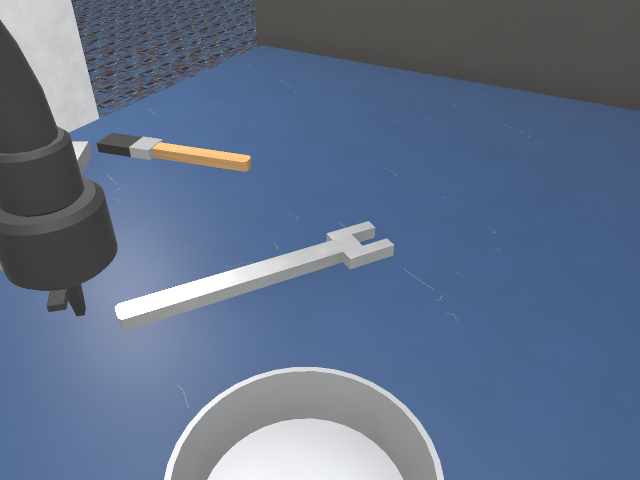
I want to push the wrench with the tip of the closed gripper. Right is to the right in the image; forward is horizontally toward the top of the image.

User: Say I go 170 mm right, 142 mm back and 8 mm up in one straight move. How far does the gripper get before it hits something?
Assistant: About 154 mm
